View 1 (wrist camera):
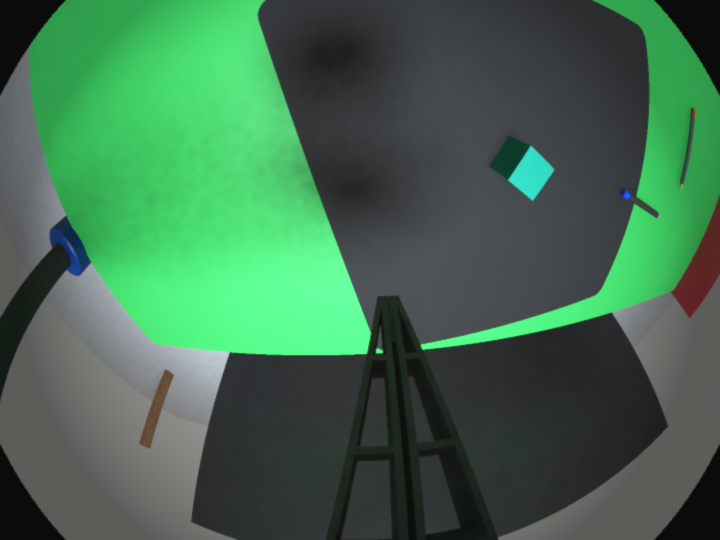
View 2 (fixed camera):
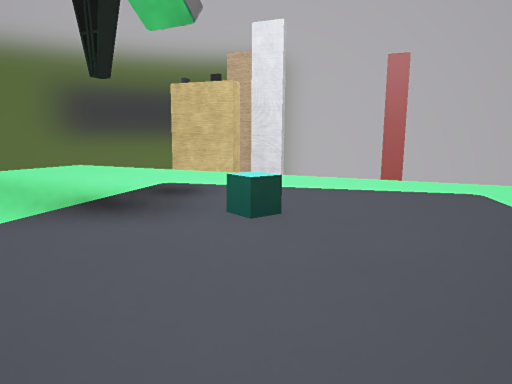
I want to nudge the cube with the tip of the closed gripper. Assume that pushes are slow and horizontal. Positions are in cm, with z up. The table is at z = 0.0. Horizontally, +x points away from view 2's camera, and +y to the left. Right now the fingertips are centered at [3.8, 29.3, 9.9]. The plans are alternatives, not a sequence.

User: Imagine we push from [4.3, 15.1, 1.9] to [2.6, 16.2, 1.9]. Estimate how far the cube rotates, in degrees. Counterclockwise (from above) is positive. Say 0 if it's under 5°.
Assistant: -28

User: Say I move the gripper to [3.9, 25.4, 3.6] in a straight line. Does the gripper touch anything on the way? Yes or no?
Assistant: No

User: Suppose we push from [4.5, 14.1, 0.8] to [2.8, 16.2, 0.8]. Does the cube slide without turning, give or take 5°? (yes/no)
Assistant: no

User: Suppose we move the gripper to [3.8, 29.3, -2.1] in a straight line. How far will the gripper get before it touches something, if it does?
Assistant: About 9.9 cm

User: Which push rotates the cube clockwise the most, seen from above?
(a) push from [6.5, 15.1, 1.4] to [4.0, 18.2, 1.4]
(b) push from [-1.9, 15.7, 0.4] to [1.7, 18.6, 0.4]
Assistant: (b)

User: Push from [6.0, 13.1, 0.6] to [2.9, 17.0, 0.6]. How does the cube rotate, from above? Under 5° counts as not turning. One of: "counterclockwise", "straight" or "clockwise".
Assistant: clockwise

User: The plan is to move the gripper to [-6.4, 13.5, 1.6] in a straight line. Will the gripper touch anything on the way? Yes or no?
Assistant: No

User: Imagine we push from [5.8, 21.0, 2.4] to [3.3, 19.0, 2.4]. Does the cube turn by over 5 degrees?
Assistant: Yes.

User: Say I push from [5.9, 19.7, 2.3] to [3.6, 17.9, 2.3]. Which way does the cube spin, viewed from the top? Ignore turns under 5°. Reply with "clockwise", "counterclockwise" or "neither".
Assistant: clockwise

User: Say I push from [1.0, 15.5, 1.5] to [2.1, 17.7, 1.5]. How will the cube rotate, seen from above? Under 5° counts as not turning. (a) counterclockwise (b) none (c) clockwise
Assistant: c
